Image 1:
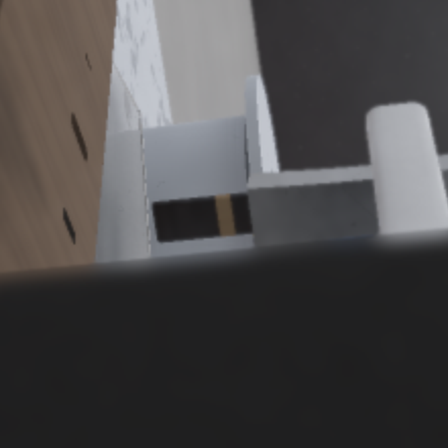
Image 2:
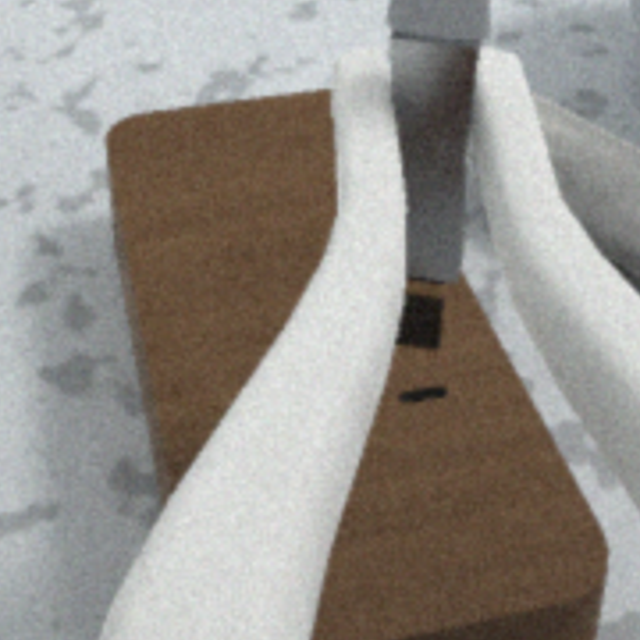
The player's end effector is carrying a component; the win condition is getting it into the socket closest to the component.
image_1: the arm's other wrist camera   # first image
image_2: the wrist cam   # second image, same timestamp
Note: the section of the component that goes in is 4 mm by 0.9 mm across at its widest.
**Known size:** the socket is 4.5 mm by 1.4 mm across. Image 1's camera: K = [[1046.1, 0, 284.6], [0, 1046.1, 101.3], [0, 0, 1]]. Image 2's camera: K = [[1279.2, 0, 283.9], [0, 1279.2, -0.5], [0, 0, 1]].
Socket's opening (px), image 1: (69, 226)
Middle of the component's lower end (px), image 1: (155, 222)
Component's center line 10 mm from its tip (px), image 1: (266, 211)
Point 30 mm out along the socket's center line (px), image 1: (391, 184)
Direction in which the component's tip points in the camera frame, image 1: [-0.99, 0.11, 0.06]
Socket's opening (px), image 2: (423, 394)
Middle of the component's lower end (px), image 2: (415, 344)
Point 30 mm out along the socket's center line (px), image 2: (440, 98)
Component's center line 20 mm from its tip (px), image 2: (430, 142)
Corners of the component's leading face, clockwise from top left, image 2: (393, 336), (440, 344), (439, 352), (391, 343)
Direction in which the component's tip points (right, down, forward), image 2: [0.00, 0.87, 0.50]
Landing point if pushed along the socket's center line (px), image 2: (411, 421)
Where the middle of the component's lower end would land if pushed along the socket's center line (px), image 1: (61, 234)
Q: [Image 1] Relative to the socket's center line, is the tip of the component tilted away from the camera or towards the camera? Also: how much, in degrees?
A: 1° away
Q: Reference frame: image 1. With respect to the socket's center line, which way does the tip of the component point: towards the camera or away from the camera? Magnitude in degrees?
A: 1° away
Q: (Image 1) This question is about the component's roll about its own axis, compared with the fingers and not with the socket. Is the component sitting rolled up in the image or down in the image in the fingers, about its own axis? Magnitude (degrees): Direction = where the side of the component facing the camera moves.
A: 14° up
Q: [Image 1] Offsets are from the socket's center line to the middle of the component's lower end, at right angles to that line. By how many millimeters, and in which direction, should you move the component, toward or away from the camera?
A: 3.2 mm away from the camera
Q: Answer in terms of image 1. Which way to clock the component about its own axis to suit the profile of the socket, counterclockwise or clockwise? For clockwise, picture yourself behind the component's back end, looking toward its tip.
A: Counterclockwise
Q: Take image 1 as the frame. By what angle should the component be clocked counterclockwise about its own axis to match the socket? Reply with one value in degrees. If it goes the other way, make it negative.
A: 27
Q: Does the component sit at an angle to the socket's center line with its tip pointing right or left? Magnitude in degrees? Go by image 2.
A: 1° left
